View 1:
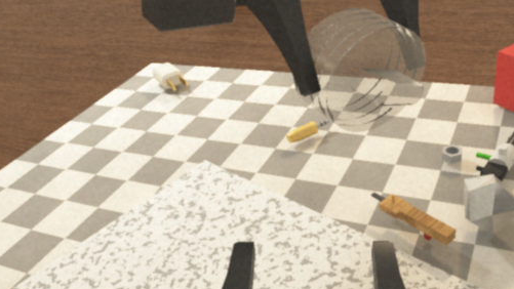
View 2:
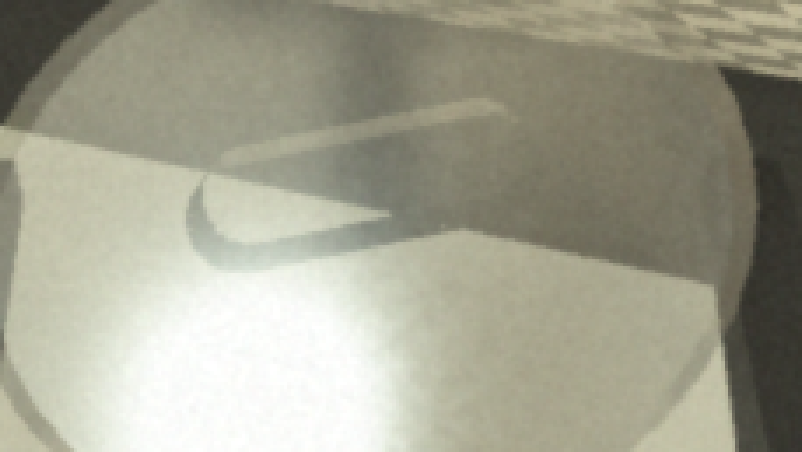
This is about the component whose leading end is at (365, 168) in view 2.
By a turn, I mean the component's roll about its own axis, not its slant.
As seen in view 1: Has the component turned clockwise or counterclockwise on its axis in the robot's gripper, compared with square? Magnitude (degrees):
12 degrees clockwise
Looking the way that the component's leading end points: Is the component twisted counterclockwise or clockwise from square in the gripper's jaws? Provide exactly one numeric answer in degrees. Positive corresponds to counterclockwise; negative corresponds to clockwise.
12
